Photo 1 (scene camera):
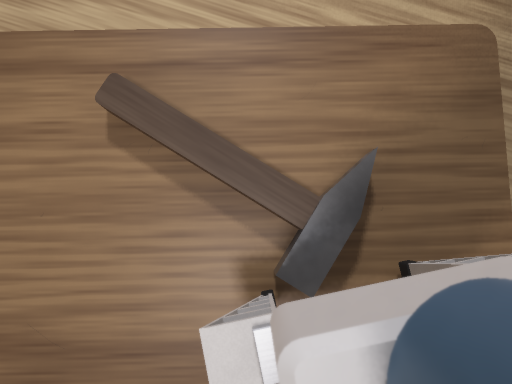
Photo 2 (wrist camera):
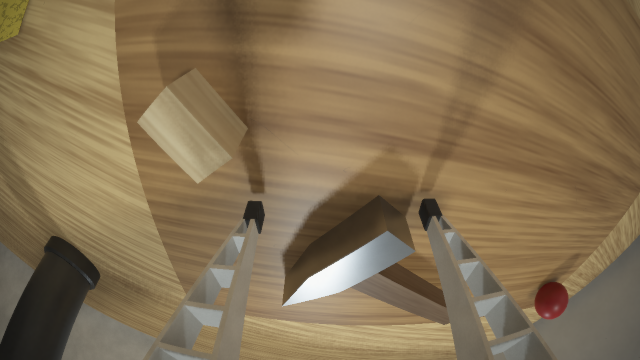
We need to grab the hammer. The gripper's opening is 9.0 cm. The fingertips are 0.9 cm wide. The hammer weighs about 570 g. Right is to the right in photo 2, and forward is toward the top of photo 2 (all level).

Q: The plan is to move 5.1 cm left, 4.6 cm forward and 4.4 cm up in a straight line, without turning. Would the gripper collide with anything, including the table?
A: No.
